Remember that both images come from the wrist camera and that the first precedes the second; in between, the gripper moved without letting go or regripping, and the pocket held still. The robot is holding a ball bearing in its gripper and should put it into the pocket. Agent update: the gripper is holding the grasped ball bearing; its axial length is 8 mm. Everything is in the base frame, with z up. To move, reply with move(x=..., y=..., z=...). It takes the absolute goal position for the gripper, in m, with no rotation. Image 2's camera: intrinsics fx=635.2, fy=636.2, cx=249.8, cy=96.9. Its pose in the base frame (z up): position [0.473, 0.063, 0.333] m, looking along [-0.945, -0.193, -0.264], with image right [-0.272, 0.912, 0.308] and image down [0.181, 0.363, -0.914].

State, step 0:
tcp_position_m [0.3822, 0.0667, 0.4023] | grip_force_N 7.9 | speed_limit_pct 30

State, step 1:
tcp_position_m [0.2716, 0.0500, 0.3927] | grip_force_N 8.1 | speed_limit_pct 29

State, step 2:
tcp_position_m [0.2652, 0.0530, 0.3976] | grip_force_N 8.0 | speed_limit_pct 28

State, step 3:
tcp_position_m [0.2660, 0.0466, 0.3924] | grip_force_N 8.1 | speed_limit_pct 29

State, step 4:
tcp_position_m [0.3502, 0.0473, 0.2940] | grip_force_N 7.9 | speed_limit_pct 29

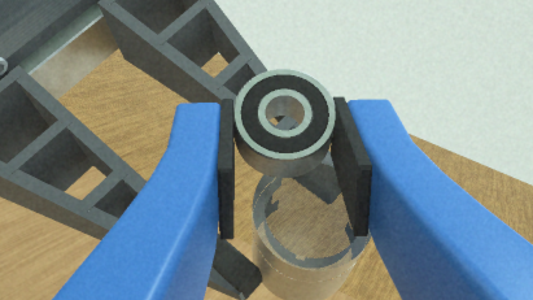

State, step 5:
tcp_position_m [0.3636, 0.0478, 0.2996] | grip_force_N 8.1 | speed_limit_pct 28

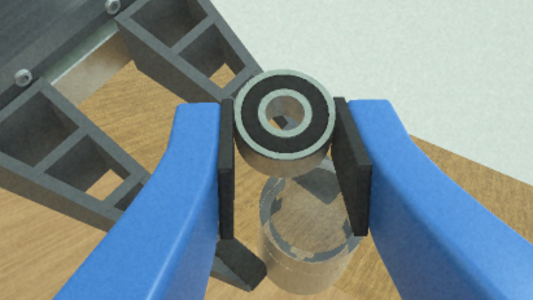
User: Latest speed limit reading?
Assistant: 28%
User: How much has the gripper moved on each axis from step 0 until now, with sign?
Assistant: [-0.0186, -0.0189, -0.1027]
